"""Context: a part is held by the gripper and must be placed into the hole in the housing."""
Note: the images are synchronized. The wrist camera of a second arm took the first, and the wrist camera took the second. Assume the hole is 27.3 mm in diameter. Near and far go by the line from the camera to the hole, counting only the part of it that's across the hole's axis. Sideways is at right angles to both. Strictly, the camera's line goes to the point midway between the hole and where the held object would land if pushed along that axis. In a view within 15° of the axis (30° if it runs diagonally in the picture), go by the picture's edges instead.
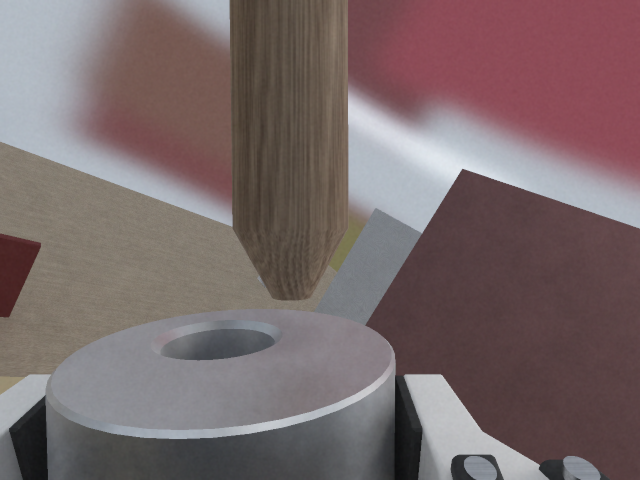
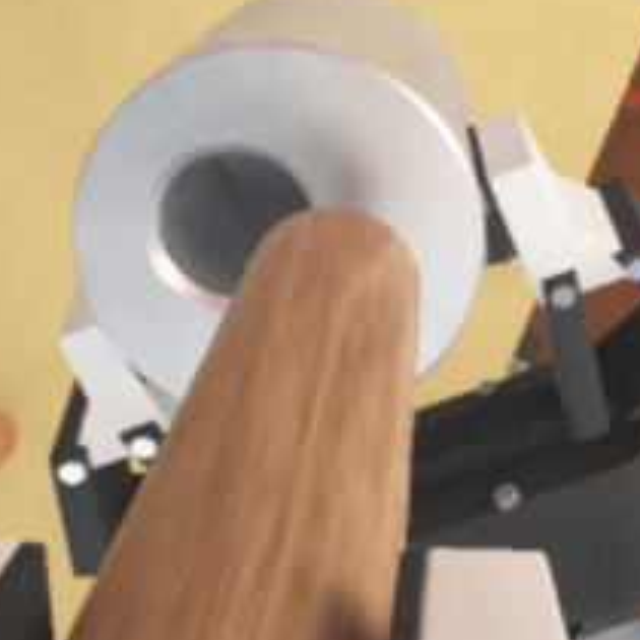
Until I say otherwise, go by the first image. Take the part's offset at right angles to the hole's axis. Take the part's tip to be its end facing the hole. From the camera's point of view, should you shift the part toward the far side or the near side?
The far side

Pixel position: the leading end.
(291, 296)

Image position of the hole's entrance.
(219, 336)

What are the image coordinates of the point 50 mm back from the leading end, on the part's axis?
(290, 75)

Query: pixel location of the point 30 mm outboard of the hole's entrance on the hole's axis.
(218, 216)

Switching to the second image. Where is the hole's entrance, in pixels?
(234, 229)

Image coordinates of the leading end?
(343, 252)

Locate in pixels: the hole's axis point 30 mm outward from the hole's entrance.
(197, 299)

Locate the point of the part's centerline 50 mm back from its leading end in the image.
(304, 400)

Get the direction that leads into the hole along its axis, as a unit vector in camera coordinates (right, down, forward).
[-0.04, -0.27, 0.96]

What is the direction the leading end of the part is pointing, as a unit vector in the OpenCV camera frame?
[-0.03, -0.27, 0.96]

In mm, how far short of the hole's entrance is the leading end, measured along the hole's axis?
11.4 mm

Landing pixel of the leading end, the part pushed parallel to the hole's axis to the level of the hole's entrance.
(349, 228)

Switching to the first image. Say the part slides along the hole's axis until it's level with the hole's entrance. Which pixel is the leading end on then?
(291, 345)
